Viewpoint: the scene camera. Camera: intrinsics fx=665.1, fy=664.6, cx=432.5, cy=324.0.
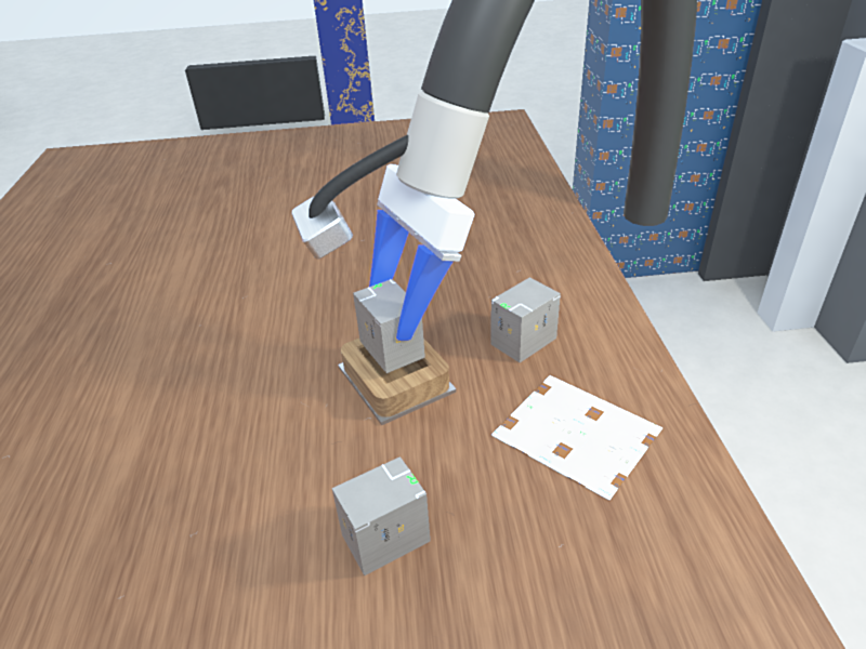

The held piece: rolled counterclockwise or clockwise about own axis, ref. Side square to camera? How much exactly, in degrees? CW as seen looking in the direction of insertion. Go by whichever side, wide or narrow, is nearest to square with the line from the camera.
counterclockwise, 24°
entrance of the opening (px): (392, 355)
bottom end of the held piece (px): (391, 349)
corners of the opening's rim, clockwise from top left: (358, 347), (398, 331), (428, 364), (386, 382)
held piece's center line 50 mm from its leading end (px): (387, 309)
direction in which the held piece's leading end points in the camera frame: [0.05, 0.79, 0.61]
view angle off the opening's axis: 50°
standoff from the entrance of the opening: 9.2 mm
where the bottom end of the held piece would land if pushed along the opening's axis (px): (392, 356)
